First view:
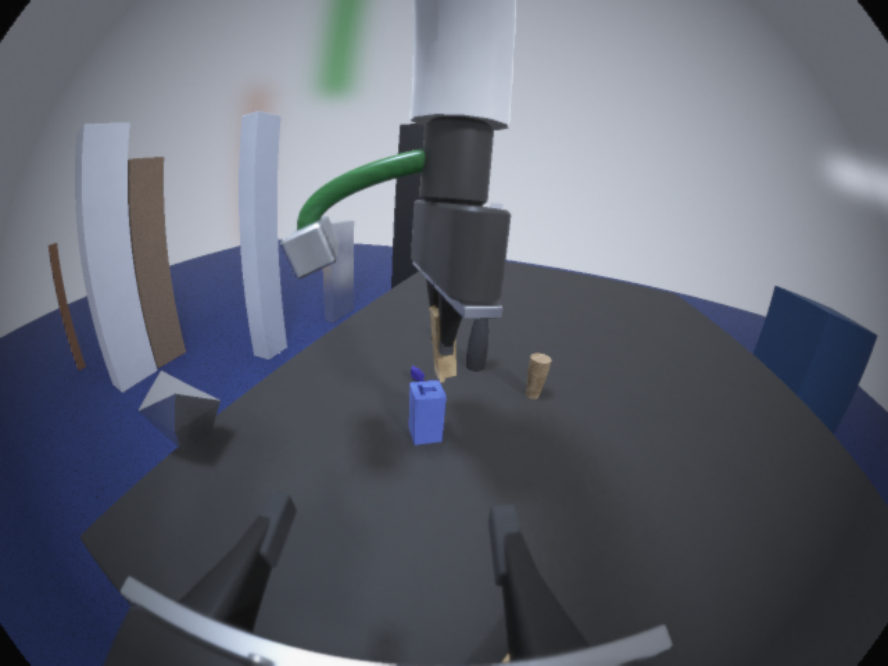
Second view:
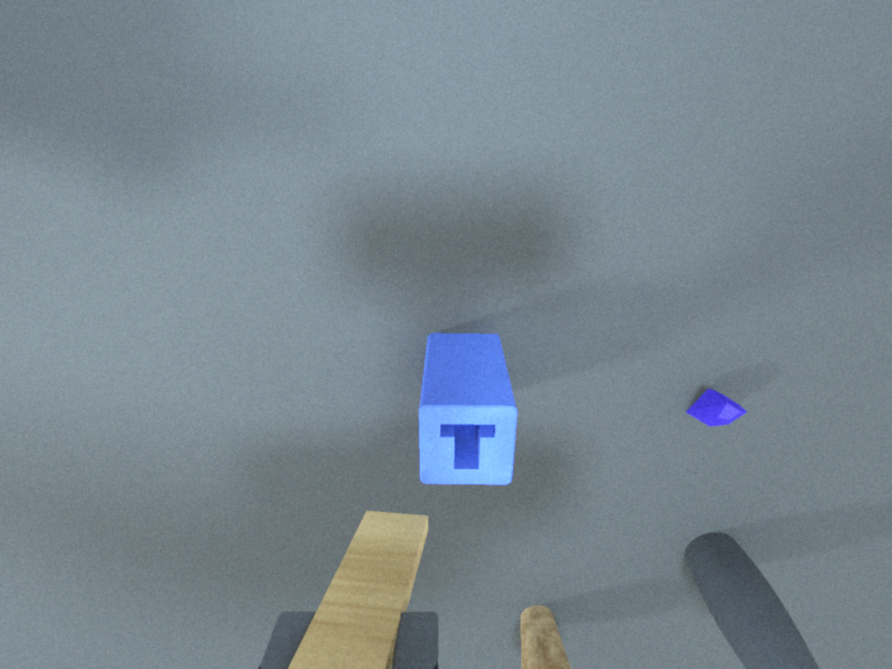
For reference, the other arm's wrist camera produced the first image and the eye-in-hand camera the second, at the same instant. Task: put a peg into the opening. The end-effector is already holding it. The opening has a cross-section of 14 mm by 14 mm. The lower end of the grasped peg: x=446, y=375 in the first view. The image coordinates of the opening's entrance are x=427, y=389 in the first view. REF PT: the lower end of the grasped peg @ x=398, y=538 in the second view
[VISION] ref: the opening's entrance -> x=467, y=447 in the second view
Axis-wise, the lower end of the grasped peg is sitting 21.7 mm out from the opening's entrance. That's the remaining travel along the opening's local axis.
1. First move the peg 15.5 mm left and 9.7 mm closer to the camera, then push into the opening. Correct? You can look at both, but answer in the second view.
No. That move goes the wrong way. Swing the peg's rear end 7 deg right and 9 deg farther from the camera, pivoting on its tip. Move the peg 15.5 mm right and 9.7 mm closer to the camera. Then push it straight in.
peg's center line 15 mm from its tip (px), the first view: x=445, y=359
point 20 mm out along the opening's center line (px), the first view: x=429, y=367
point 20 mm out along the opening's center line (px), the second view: x=469, y=502
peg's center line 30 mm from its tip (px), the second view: x=356, y=657
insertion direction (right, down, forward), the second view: [0.00, -0.39, 0.92]
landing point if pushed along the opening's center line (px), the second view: x=406, y=474
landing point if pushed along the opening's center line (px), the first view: x=444, y=399
